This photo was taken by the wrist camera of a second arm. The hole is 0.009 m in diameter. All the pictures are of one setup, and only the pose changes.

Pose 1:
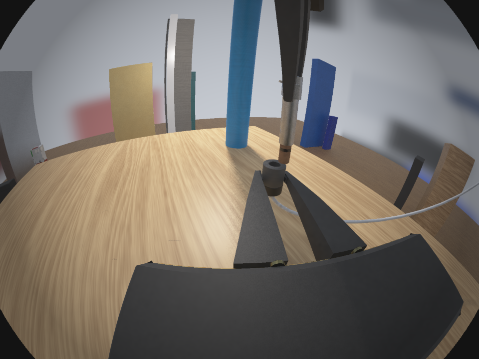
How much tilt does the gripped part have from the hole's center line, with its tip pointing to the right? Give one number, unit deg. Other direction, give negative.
1
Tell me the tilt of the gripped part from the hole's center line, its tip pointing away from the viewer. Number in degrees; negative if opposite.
6
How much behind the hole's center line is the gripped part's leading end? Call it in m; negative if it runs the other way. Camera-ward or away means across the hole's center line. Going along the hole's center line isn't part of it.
-0.0018
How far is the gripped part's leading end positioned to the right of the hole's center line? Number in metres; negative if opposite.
0.0062

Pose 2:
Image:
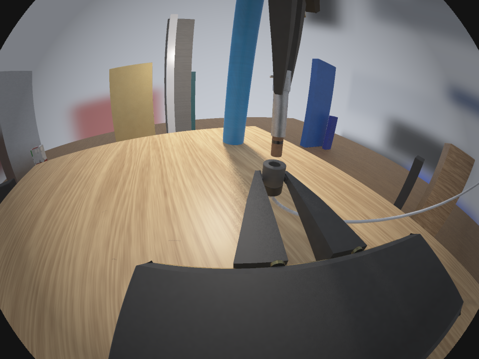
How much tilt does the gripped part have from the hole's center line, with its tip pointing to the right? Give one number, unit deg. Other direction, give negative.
1
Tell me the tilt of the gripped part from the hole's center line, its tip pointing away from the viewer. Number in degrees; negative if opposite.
-3
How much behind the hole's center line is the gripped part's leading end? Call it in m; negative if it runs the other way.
0.0001
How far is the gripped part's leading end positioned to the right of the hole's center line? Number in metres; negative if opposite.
0.0002

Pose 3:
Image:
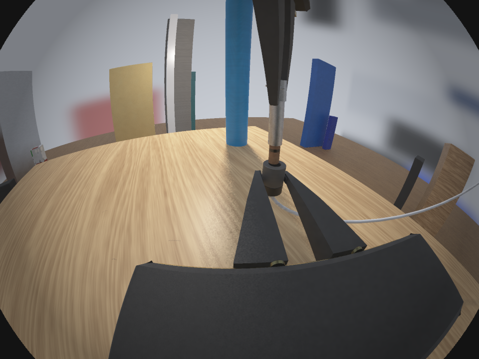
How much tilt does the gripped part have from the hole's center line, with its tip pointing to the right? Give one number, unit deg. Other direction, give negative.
2
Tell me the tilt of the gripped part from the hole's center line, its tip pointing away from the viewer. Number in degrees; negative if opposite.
2
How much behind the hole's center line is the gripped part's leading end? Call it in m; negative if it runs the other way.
0.0021
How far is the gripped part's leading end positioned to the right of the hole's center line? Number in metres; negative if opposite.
-0.0011

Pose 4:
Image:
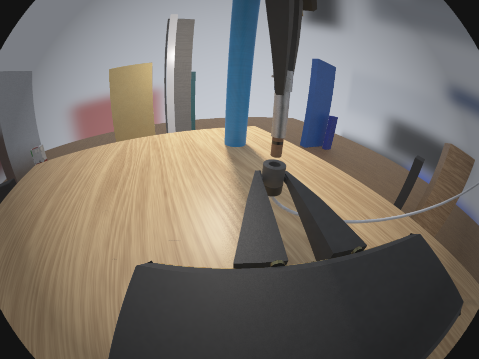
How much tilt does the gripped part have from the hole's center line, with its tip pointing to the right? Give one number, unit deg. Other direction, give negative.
0
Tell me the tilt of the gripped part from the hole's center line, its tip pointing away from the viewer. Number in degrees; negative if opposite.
0
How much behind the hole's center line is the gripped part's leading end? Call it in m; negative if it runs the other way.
0.0000
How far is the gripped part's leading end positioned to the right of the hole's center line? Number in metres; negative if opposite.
0.0000

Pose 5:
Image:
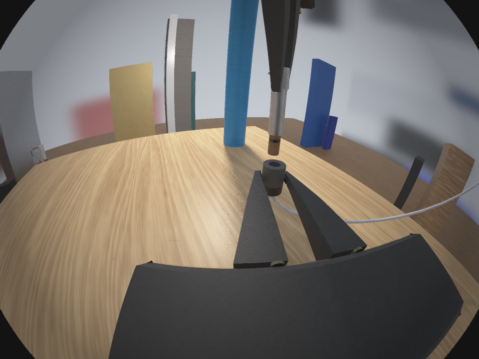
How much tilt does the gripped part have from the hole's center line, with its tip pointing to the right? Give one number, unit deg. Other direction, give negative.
0
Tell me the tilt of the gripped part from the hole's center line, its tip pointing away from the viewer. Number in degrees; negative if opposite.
0
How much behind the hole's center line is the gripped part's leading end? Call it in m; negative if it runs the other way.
-0.0013
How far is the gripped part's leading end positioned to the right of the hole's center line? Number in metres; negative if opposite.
-0.0022

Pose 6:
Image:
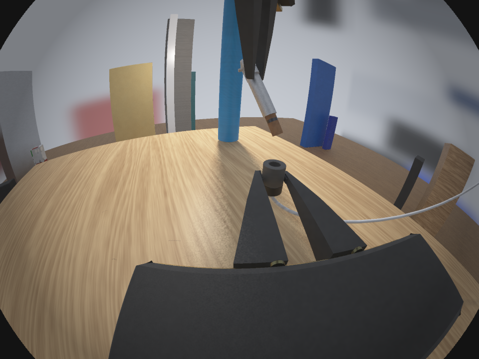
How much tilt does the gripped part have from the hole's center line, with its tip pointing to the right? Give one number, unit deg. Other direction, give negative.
28
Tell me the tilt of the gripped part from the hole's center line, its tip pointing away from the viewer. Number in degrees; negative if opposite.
-16
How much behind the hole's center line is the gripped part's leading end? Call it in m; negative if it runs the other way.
0.0013
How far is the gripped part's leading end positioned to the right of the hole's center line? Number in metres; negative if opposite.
-0.0004

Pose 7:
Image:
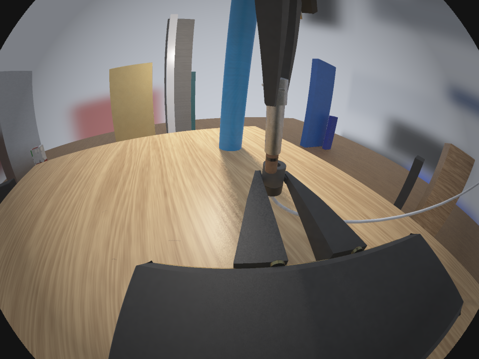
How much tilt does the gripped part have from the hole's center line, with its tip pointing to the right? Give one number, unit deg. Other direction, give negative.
1
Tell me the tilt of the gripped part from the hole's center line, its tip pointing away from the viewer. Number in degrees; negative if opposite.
8
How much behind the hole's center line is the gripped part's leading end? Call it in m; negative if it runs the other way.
-0.0131
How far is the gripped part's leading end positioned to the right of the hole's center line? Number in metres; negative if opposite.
-0.0023
